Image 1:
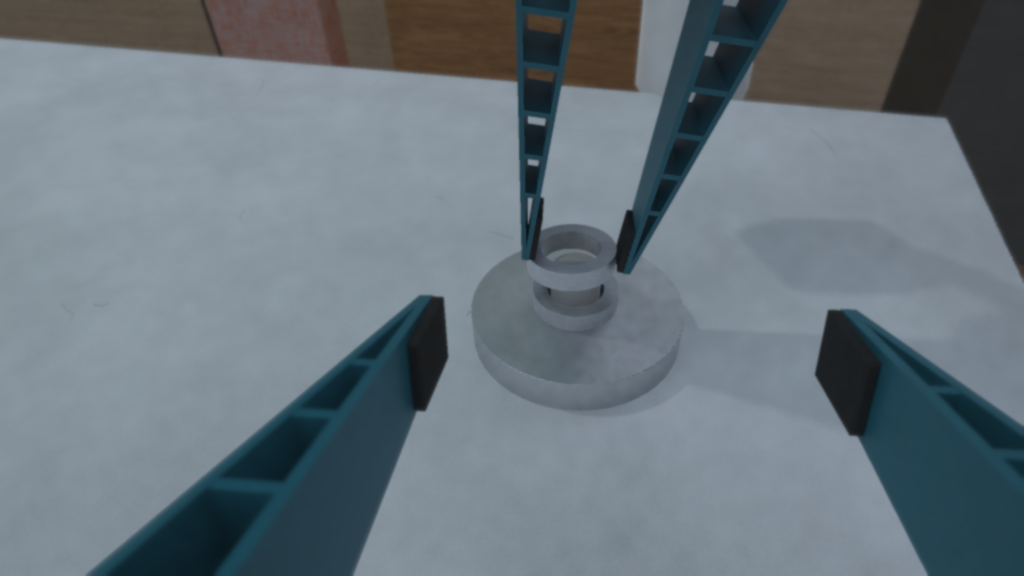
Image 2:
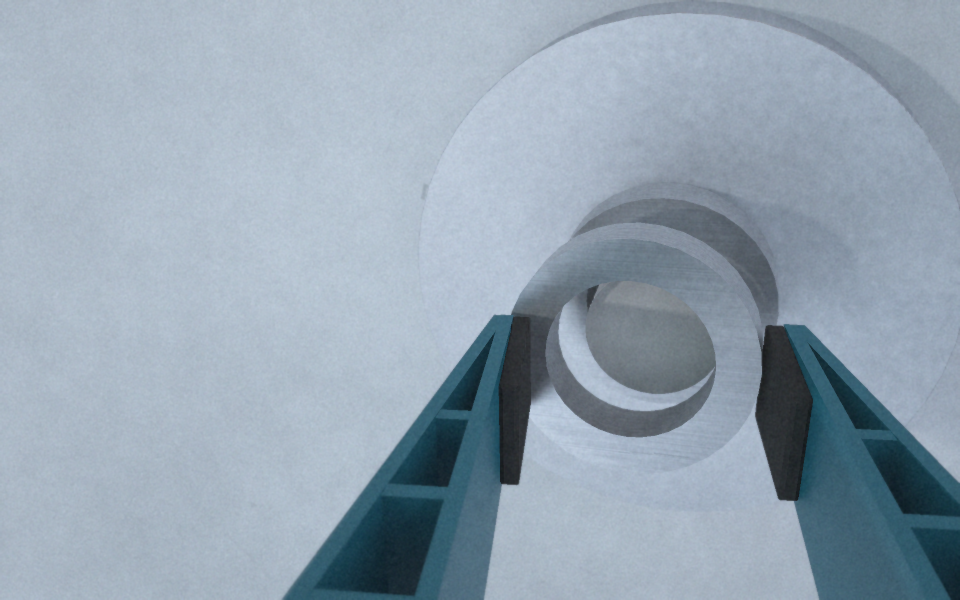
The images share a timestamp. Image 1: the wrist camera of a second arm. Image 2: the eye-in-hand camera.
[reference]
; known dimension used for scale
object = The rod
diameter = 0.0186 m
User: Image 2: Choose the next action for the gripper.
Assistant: Swing the grasped collar's rear end 3° away from the camera, pivoting on its leading end. Shift the grasped collar 1.9 mm right. Then slide it straight on.
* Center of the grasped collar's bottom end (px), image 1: [571, 265]
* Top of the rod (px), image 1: [576, 267]
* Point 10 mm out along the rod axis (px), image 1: [577, 246]
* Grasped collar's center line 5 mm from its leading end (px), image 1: [571, 253]
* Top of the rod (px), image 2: [653, 333]
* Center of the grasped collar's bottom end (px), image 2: [637, 338]
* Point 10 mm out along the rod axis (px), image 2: [644, 368]
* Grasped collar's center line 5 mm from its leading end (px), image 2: [631, 353]
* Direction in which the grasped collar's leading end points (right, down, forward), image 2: [0.30, -0.34, 0.89]
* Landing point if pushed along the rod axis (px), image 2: [638, 333]
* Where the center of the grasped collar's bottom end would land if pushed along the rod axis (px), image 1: [570, 268]
